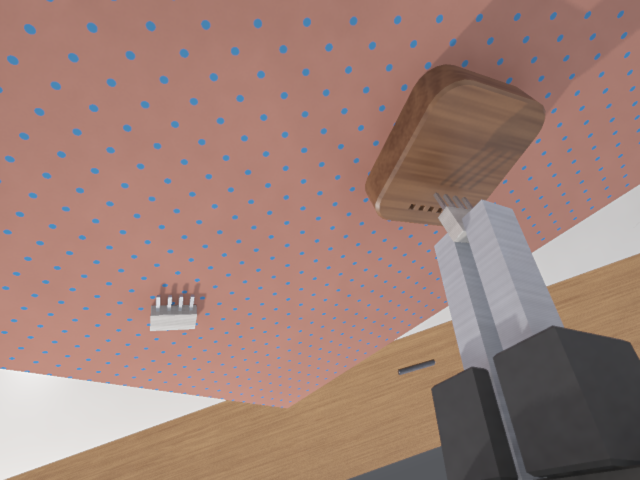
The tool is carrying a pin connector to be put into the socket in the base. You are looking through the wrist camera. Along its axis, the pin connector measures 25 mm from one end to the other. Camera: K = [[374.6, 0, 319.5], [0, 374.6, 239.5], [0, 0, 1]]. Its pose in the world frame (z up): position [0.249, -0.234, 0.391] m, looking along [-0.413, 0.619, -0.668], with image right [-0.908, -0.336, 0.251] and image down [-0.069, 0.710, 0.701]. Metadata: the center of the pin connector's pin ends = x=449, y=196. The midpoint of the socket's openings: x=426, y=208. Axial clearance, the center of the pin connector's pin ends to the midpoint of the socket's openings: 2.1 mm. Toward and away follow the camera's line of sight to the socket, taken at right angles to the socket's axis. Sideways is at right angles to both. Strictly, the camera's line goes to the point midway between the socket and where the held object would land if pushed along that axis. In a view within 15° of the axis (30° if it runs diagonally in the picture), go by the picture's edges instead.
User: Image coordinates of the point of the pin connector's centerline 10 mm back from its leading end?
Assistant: x=461, y=212
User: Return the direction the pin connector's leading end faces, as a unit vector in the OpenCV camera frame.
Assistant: [-0.24, -0.73, 0.64]
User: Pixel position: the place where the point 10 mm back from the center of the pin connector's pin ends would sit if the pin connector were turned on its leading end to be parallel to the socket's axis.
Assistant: x=461, y=211
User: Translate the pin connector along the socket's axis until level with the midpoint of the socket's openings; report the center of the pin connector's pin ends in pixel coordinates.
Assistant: x=447, y=193
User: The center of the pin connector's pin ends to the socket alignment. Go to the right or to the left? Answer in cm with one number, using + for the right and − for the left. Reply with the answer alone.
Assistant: -1.06
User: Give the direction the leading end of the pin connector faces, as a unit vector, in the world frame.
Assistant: [0.00, -0.04, -1.00]
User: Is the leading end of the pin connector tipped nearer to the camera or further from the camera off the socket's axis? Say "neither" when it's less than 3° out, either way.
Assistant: neither
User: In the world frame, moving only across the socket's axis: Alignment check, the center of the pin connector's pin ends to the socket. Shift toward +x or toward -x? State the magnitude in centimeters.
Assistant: +x, 0.51 cm
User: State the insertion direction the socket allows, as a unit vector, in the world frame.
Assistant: [0.00, 0.00, -1.00]
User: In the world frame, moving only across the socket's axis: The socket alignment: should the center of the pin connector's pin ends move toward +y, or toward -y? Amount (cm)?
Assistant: +y, 0.94 cm
